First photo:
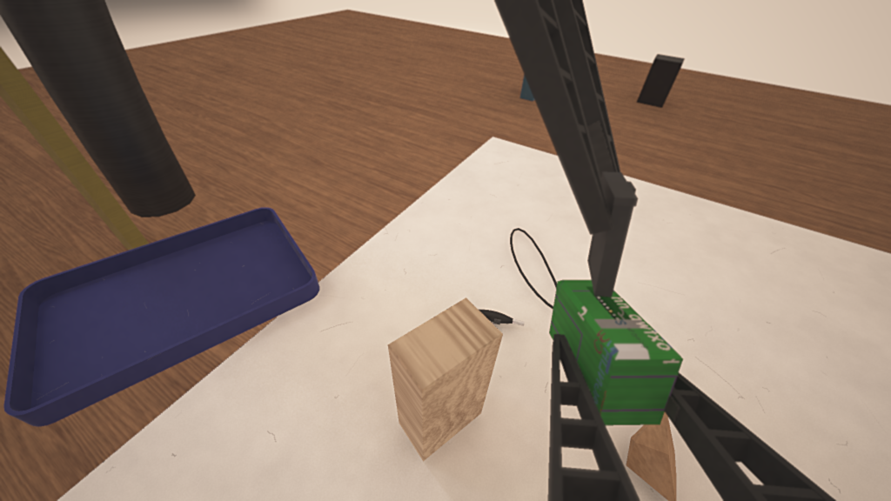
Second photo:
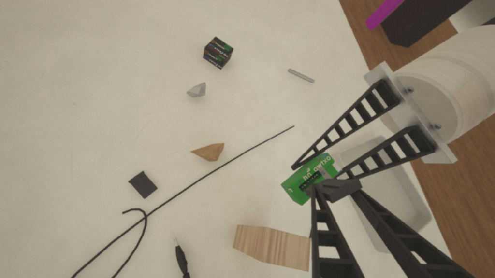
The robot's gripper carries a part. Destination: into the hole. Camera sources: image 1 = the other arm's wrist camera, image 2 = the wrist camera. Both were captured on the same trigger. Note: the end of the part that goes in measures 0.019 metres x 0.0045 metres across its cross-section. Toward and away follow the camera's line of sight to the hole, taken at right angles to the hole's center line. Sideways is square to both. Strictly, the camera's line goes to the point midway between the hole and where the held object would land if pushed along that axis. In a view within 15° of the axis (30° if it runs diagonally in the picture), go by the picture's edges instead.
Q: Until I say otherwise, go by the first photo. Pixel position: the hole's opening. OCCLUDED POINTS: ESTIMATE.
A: (607, 301)
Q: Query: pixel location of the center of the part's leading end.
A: (598, 278)
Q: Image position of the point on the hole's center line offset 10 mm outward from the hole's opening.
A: (613, 272)
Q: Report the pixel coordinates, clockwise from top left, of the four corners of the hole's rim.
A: (585, 286), (600, 286), (632, 319), (614, 319)
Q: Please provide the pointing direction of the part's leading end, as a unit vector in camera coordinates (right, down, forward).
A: [0.04, 0.87, 0.49]
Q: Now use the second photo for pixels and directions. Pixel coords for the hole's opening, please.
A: (310, 181)
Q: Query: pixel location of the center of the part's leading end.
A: (316, 187)
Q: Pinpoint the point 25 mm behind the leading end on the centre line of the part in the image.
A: (340, 190)
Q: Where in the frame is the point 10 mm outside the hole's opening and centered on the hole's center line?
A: (316, 181)
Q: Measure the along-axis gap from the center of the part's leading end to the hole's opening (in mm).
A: 7.4 mm
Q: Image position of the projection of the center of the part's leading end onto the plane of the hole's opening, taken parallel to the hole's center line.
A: (312, 186)
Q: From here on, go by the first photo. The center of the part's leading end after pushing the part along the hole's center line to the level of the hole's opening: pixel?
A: (593, 299)
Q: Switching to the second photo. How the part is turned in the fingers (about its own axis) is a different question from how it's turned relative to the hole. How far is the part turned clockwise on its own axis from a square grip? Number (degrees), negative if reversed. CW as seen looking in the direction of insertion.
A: -24
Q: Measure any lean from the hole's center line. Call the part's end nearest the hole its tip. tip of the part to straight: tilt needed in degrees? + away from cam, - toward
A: +8°
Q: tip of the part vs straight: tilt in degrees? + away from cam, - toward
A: -8°
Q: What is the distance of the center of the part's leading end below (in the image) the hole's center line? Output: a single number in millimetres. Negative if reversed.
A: +3.3
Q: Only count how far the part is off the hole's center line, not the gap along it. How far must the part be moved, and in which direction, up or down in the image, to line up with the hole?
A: 3.3 mm up
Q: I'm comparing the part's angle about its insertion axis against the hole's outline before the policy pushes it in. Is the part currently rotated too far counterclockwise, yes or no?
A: No.
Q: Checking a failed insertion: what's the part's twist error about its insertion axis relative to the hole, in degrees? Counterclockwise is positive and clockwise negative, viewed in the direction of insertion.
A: -16°
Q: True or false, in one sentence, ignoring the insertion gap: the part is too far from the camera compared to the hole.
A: True, it is too far from the camera.
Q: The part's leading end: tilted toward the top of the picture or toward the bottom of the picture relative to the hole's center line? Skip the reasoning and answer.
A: down
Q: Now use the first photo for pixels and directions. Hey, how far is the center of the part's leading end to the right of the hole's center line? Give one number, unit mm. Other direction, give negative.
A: -3.7
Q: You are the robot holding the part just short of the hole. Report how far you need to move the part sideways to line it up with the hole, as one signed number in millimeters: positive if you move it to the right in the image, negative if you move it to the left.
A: +3.7 mm
